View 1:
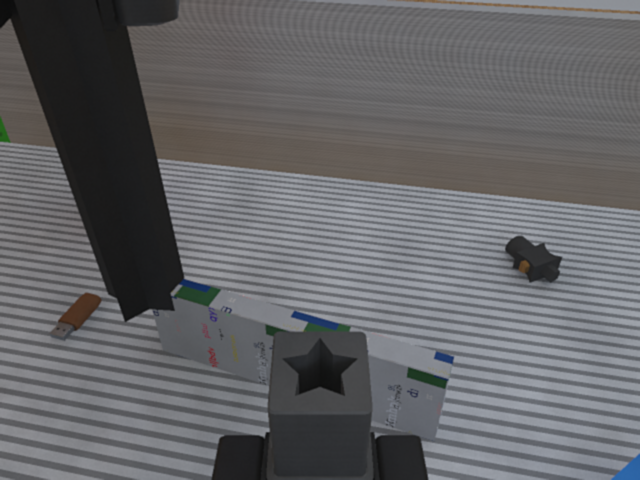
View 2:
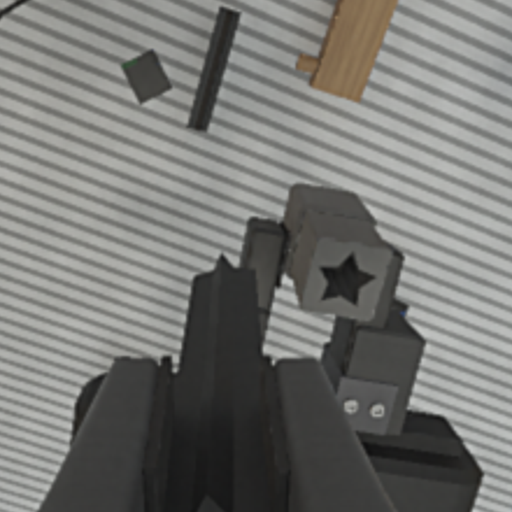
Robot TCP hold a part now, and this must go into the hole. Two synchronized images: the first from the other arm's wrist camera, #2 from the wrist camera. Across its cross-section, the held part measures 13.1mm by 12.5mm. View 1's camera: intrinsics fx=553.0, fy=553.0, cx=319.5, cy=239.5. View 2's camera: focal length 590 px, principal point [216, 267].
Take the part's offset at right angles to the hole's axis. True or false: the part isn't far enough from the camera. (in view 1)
False
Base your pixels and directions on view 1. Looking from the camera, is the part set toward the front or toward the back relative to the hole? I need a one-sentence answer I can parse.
It is set toward the back.
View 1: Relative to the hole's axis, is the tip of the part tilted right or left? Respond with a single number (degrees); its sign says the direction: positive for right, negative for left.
+1
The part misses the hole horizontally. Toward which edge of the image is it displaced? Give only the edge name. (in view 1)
left
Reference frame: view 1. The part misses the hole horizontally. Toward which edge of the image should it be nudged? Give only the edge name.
right
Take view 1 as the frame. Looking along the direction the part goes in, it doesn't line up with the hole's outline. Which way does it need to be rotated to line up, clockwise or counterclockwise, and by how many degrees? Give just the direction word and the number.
clockwise 18
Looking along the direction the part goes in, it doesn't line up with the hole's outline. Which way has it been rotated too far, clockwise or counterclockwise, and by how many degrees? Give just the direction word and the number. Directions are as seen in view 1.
counterclockwise 18
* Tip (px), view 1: [147, 294]
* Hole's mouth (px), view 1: [319, 368]
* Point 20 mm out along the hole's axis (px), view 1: [319, 291]
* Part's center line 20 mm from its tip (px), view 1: [119, 198]
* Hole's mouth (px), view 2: [345, 280]
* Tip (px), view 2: [225, 281]
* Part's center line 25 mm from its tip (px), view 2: [223, 342]
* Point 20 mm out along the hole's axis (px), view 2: [363, 319]
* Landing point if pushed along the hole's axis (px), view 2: [225, 252]
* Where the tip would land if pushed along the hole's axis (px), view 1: [165, 360]
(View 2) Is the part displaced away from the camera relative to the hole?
No
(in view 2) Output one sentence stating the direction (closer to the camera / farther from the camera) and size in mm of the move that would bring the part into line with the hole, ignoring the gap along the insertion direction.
Move it 14.7 mm farther from the camera.
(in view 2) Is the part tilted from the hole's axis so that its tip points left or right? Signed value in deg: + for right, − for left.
+1
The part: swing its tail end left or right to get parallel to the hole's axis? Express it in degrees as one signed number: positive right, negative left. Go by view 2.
+1
